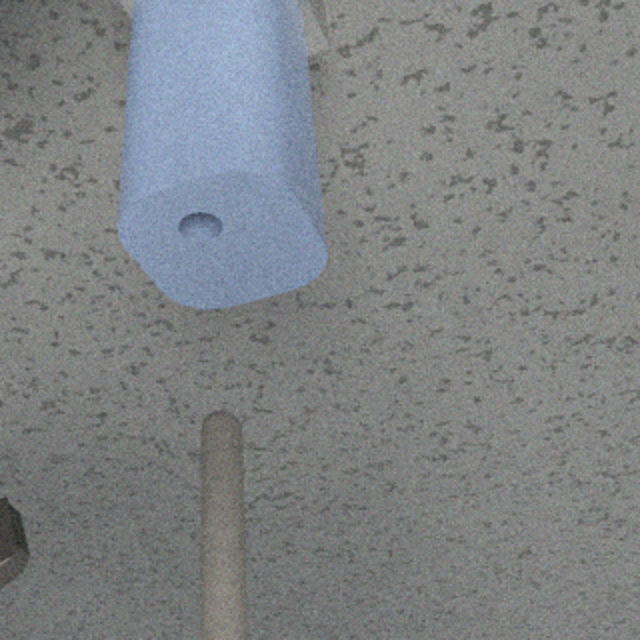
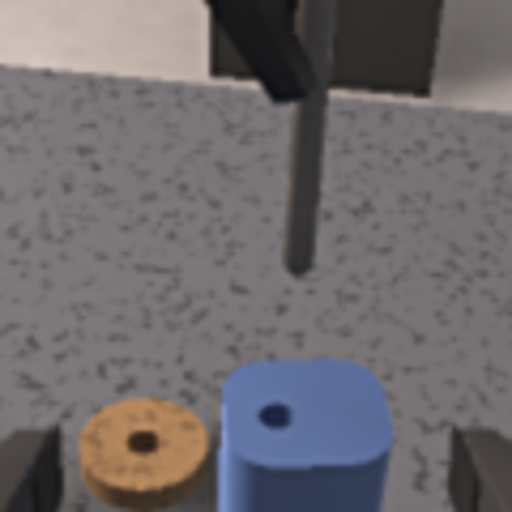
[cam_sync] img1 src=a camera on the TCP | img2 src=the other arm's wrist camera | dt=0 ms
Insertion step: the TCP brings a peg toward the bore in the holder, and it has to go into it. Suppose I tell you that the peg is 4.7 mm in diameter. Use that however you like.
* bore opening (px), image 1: (200, 227)
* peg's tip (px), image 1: (221, 413)
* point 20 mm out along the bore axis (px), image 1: (200, 356)
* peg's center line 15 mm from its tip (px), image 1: (223, 539)
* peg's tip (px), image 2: (297, 273)
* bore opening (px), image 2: (276, 416)
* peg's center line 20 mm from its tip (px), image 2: (306, 153)
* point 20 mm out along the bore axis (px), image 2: (282, 318)
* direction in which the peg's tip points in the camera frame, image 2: [-0.04, 0.76, 0.65]
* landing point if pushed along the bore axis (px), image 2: (287, 408)
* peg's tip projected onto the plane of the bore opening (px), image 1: (219, 232)

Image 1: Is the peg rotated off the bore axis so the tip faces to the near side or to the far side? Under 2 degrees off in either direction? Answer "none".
none

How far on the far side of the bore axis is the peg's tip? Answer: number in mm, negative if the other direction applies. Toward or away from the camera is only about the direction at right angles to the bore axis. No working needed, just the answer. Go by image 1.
1

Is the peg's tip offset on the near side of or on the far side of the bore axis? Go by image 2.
far side

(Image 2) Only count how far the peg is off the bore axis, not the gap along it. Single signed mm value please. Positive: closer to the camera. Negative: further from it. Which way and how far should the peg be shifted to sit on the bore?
2
